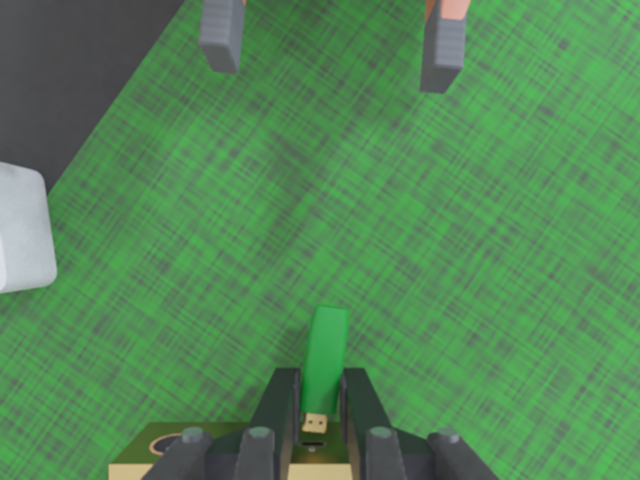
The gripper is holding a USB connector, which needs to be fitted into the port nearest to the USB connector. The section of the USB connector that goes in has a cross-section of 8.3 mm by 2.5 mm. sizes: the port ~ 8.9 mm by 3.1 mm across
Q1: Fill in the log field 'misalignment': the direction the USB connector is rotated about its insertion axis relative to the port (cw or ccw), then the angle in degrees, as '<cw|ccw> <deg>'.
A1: ccw 8

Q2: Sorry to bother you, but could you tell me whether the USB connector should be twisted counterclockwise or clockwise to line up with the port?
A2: Clockwise

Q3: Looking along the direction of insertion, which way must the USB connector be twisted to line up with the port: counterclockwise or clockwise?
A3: clockwise

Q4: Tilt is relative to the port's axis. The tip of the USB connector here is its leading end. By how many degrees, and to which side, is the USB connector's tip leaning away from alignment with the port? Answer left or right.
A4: 9 degrees, left

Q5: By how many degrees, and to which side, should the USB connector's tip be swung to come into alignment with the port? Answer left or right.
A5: 9 degrees, right

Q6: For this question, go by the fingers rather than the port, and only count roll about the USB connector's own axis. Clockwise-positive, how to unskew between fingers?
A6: +9°

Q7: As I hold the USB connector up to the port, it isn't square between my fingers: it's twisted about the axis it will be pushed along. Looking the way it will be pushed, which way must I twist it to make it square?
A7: Clockwise

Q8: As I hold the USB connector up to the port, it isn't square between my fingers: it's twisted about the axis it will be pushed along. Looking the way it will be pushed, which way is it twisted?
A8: Counterclockwise

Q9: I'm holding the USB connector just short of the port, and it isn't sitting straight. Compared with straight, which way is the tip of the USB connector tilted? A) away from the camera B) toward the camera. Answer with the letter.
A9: B

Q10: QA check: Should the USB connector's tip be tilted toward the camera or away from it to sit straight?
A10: The tip should be tilted 3° away from the camera.

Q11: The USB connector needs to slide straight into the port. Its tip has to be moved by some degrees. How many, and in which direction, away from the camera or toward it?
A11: 3 degrees, away from the camera.
